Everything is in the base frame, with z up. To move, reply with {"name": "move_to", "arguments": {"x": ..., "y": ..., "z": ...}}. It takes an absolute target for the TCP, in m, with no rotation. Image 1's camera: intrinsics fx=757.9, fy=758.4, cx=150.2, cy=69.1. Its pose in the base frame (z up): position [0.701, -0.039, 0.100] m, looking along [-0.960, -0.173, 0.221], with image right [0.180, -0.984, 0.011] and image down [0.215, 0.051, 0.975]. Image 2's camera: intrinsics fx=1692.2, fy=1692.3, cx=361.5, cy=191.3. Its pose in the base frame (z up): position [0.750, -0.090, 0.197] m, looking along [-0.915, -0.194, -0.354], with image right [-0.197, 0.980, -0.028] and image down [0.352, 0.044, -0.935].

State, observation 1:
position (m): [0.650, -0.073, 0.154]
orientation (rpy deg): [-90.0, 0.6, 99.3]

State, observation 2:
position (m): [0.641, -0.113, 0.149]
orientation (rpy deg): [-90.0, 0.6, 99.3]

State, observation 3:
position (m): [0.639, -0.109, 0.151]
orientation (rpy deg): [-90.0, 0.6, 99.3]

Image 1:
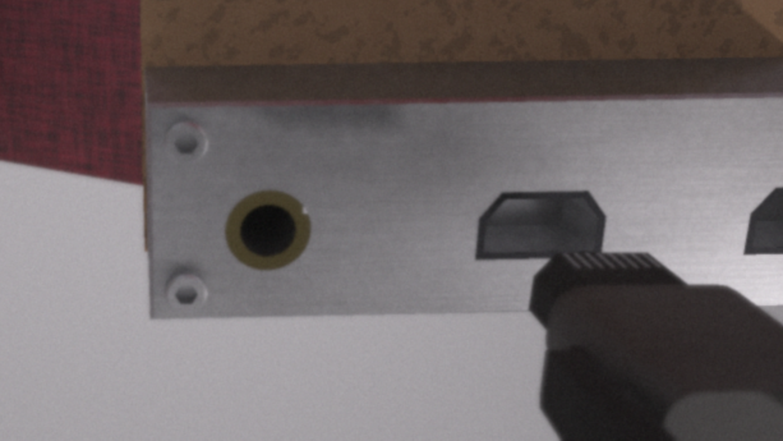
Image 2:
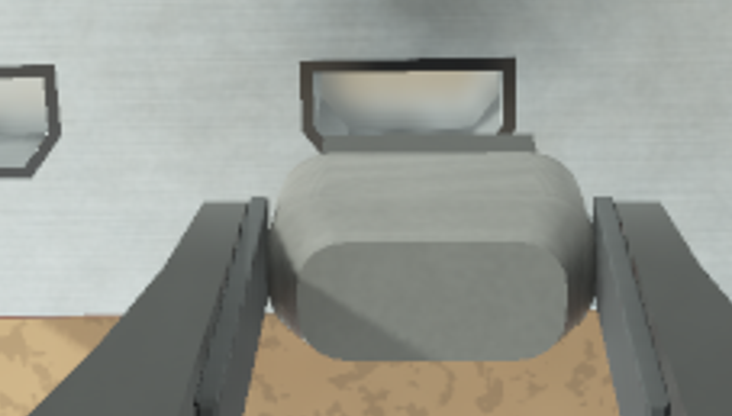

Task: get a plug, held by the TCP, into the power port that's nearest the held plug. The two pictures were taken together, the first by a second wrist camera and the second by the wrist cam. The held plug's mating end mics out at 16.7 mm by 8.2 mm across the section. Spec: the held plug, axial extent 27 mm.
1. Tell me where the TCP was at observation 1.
[0.650, -0.073, 0.154]
